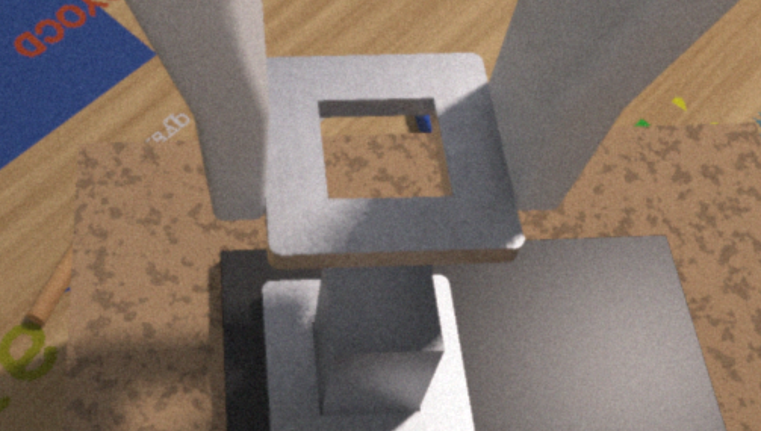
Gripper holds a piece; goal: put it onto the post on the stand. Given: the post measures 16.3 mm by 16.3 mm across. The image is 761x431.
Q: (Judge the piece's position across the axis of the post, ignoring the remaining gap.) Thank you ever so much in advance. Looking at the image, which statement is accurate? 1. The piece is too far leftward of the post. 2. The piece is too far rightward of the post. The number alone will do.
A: 1
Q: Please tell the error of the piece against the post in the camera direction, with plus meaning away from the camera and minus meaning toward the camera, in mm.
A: +11.6 mm
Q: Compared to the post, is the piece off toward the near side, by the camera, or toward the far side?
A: Toward the far side, 11.6 mm.
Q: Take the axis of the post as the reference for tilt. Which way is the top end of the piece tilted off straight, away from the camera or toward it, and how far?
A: Away from the camera, 2 degrees
